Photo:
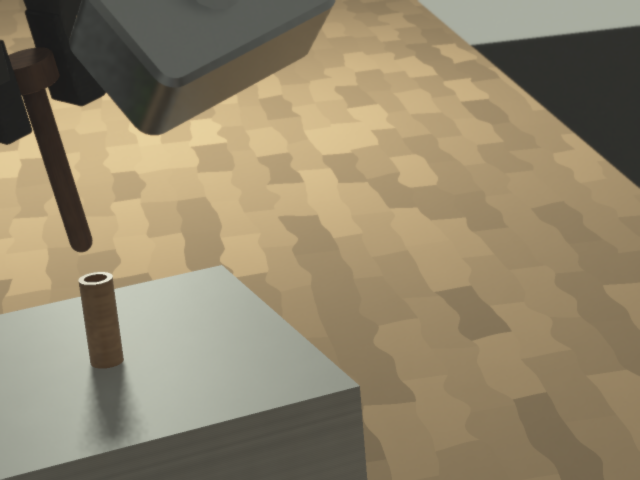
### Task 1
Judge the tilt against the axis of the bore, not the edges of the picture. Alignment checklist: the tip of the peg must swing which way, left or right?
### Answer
left
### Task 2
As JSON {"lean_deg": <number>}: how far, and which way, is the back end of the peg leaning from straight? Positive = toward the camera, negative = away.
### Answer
{"lean_deg": 6}
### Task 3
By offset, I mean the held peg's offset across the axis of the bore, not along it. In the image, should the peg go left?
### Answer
No
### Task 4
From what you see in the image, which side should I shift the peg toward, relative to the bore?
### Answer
The right
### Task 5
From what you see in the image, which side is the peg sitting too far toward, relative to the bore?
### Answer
The left
